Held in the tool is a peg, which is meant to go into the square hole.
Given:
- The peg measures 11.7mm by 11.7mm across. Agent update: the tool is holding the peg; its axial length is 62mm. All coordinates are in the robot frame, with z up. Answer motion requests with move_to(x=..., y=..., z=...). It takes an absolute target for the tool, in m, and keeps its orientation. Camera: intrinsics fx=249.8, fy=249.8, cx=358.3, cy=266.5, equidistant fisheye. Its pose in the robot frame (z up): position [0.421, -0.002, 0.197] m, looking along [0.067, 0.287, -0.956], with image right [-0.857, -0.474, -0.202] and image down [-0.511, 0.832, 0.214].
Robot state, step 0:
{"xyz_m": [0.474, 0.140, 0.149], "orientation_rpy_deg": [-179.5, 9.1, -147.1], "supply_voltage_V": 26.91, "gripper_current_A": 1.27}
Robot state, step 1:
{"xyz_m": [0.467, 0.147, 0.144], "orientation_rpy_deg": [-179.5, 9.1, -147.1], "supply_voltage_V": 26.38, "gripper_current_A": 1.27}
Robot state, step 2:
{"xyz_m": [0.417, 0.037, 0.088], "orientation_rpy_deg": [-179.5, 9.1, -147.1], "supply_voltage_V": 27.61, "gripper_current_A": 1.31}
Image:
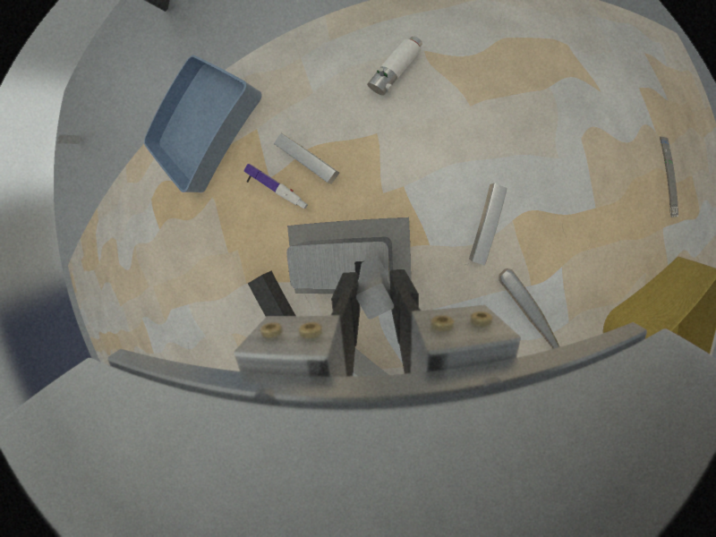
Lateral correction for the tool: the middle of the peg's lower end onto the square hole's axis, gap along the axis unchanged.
move_to(x=0.421, y=0.043, z=0.088)
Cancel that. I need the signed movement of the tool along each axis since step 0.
[-0.057, -0.103, -0.061]
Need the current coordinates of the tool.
[0.417, 0.037, 0.088]
